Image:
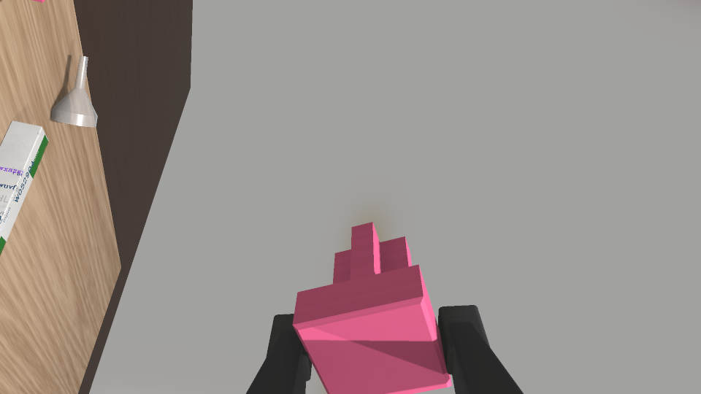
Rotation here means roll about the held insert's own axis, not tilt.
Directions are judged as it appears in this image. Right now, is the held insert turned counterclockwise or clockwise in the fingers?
counterclockwise

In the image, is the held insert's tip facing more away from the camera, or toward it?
away

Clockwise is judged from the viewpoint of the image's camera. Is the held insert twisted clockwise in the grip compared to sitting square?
no
